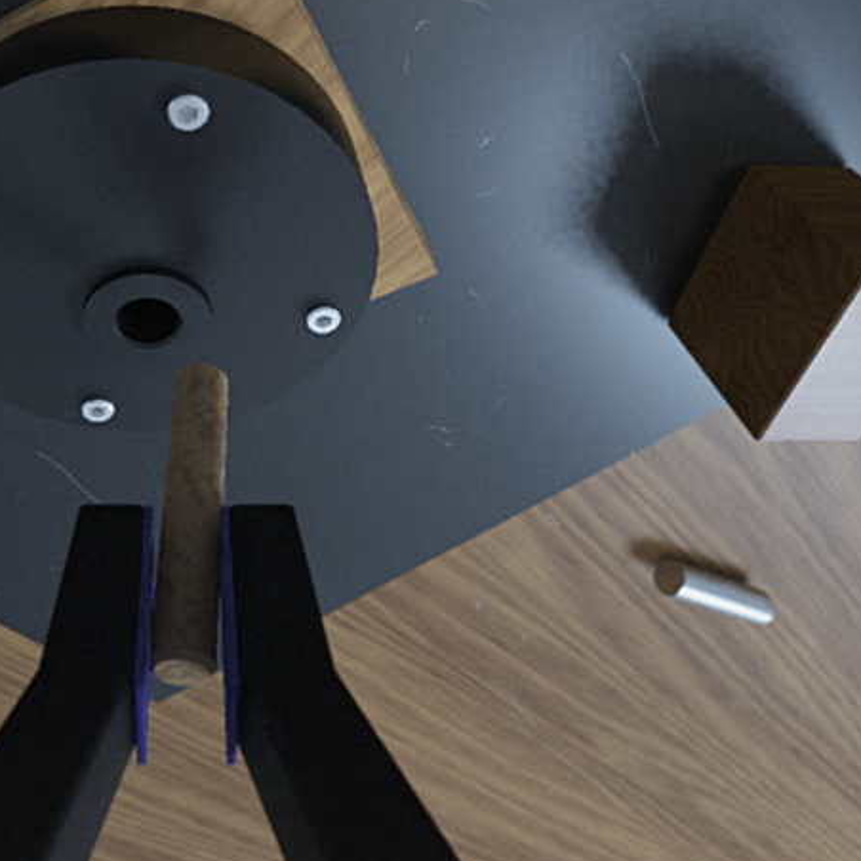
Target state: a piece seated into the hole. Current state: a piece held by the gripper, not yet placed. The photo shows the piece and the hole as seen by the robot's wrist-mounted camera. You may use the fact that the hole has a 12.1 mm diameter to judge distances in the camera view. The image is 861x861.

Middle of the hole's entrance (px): (147, 323)
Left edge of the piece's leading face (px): (181, 376)
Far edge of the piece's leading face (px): (201, 391)
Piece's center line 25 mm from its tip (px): (193, 498)
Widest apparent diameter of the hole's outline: 63 px
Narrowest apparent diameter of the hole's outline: 45 px
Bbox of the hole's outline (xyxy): [115, 300, 178, 345]
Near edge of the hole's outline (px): (146, 300)
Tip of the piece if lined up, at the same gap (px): (146, 379)
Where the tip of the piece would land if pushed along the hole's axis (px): (199, 322)
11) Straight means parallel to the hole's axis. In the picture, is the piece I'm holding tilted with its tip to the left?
No
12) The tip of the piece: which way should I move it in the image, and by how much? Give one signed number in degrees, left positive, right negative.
5°
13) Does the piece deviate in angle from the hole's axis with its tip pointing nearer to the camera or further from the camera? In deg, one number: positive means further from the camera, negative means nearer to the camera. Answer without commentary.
-1
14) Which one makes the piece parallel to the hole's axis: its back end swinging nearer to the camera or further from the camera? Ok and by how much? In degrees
1° nearer
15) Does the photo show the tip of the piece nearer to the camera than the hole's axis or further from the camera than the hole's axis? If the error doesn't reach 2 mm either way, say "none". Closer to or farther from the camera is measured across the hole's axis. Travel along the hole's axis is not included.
none
